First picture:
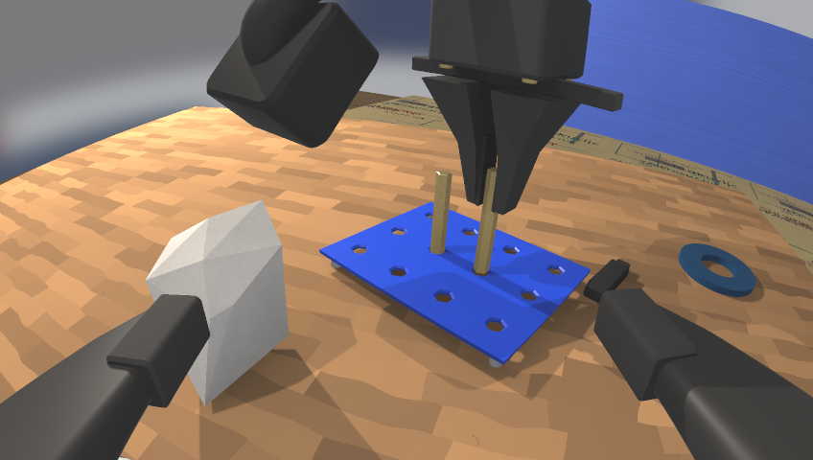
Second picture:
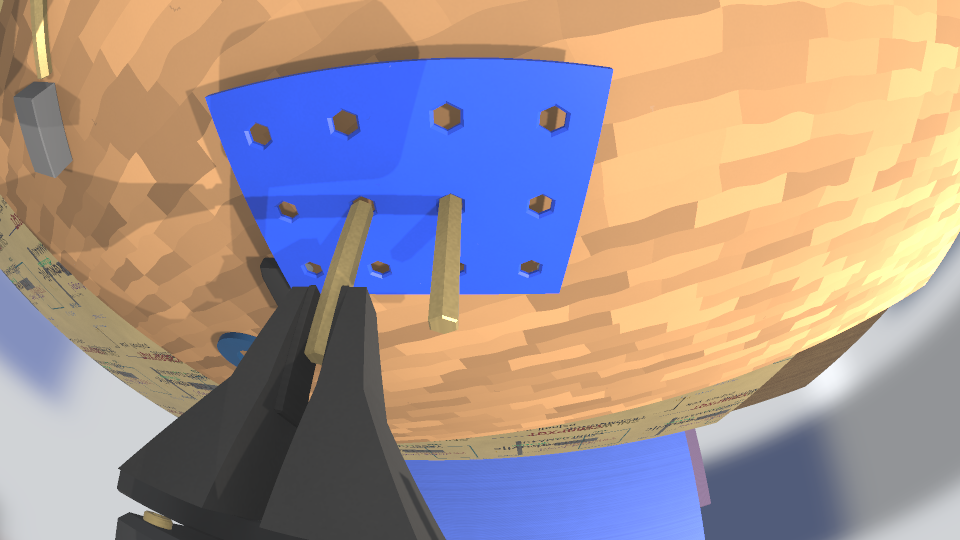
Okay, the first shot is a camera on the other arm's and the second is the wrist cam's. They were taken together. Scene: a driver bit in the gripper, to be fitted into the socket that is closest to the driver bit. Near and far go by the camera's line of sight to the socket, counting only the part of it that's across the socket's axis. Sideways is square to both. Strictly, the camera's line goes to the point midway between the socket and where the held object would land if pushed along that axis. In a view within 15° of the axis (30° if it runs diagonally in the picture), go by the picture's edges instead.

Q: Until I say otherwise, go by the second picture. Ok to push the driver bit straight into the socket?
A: Yes. It's lined up and straight, so push it straight in.
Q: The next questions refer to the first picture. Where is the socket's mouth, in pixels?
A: [480, 270]
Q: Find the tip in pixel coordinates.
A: [481, 270]
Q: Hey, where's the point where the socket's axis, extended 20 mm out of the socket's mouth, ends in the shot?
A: [487, 231]
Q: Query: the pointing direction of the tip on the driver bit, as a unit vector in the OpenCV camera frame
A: [-0.05, 0.88, 0.47]
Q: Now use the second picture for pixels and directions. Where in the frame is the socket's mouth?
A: [363, 208]
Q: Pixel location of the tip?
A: [362, 208]
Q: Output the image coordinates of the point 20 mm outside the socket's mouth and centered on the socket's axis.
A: [346, 259]
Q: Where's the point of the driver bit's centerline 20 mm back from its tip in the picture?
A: [346, 260]
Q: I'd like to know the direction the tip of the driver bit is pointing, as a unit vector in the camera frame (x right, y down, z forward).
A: [-0.02, -0.75, 0.66]
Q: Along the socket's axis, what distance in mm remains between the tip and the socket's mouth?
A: 0.2 mm
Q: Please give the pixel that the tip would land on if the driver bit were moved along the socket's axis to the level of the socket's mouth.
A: [362, 208]
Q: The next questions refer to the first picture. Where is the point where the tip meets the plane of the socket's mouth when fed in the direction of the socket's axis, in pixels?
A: [480, 270]
